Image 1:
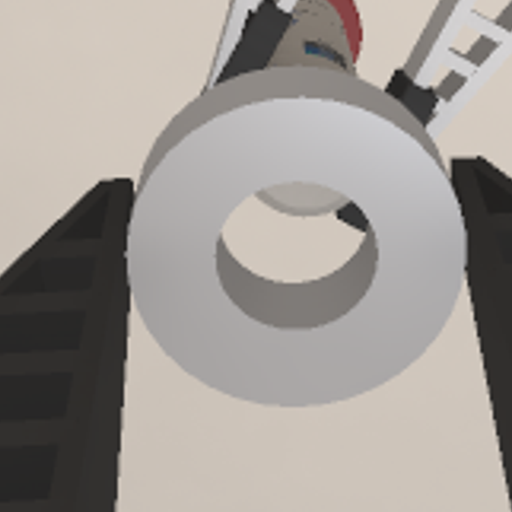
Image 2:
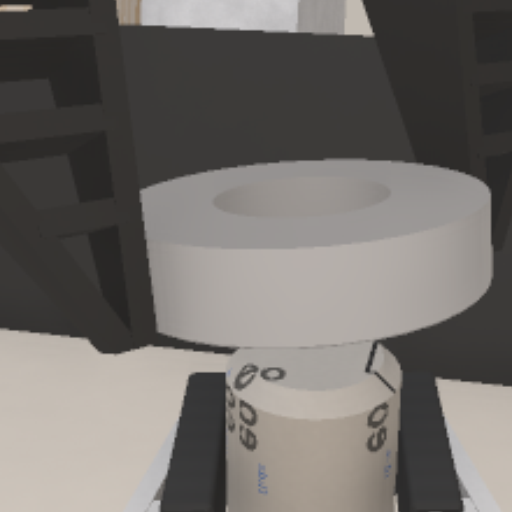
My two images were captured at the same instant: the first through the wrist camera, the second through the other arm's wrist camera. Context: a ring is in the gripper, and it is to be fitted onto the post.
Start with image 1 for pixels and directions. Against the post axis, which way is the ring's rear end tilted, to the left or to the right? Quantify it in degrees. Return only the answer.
0°
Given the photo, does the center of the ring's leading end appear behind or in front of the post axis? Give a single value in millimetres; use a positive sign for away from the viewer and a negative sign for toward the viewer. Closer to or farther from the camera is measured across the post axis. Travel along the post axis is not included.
5
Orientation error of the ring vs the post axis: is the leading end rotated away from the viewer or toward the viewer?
Toward
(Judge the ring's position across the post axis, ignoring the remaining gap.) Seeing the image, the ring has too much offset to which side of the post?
The left
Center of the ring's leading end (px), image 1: (293, 214)
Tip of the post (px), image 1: (307, 154)
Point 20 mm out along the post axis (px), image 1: (314, 218)
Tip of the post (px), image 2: (314, 353)
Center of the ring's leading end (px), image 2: (306, 276)
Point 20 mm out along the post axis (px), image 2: (317, 177)
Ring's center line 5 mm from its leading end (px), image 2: (304, 233)
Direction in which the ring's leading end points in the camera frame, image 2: [0.05, 0.98, 0.19]
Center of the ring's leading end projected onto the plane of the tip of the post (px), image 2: (305, 328)
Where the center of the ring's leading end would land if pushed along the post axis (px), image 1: (292, 193)
